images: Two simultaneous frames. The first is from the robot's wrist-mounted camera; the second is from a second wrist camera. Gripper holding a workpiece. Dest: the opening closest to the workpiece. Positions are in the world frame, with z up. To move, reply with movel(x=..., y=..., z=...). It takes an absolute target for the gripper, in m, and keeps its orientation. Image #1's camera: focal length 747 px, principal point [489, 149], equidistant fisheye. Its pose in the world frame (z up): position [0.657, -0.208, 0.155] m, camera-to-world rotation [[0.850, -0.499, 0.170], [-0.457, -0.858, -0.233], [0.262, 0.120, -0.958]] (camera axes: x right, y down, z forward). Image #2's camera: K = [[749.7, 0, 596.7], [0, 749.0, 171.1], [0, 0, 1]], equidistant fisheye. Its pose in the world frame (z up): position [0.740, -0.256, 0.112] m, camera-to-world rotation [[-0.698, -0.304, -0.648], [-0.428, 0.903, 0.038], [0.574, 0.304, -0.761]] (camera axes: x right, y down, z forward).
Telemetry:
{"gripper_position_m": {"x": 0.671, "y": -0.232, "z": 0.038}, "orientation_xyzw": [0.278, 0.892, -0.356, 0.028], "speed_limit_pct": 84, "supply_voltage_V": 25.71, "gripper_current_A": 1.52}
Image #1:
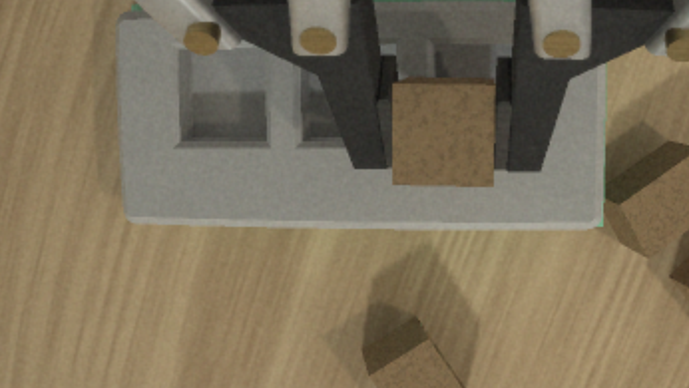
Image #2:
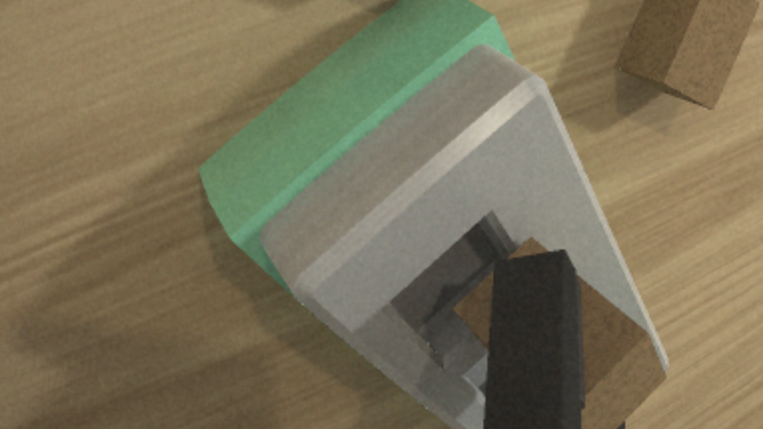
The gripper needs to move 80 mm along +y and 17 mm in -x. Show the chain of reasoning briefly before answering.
Now at {"x": 0.671, "y": -0.232, "z": 0.038}
Move by {"x": -0.017, "y": 0.080, "z": 0.000}
x: 0.671 - 0.017 = 0.654
y: -0.232 + 0.080 = -0.152
z: 0.038 + 0.000 = 0.038
Final answer: movel(x=0.654, y=-0.152, z=0.038)
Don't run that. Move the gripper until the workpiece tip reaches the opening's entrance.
movel(x=0.678, y=-0.231, z=0.038)
